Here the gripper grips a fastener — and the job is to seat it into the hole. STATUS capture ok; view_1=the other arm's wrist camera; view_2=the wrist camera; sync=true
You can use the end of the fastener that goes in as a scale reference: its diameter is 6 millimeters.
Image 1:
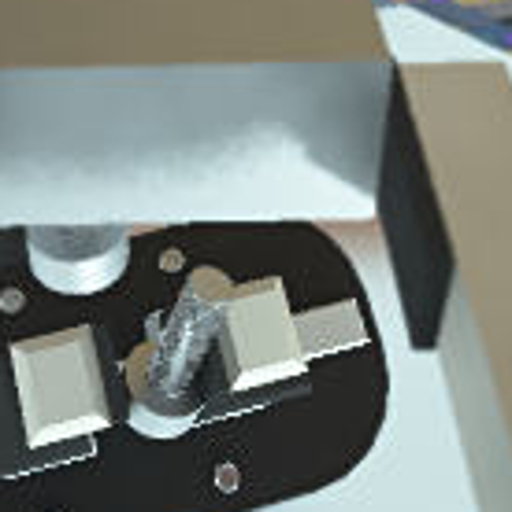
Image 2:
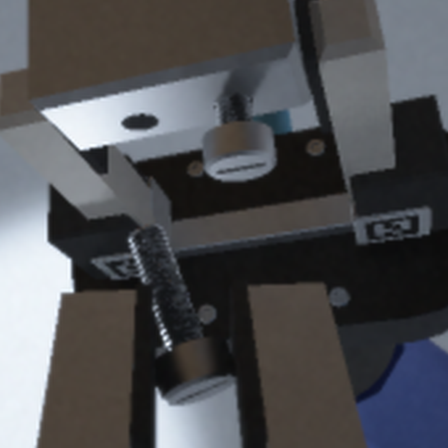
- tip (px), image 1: [211, 285]
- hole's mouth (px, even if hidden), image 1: [222, 180]
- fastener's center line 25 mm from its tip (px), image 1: [156, 397]
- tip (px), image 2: [145, 233]
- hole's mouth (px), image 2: [140, 122]
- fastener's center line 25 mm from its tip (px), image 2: [200, 386]
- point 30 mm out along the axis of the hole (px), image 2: [150, 295]
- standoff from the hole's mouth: 21.2 mm
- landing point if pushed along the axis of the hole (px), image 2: [138, 112]
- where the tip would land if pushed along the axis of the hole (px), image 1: [212, 158]
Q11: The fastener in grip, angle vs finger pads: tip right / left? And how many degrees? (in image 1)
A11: right, 17 deg
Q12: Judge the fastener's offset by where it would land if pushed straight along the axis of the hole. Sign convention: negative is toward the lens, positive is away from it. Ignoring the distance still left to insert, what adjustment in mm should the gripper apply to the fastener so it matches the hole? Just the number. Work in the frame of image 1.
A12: -3.5
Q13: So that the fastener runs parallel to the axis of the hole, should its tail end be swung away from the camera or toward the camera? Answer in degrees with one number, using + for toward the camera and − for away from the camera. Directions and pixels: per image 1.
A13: 2
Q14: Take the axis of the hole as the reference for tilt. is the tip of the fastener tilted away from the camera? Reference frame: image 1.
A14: no
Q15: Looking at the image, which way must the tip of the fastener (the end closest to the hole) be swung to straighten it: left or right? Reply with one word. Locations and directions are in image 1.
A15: left
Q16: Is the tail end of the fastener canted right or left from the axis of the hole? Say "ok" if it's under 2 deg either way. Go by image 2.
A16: right
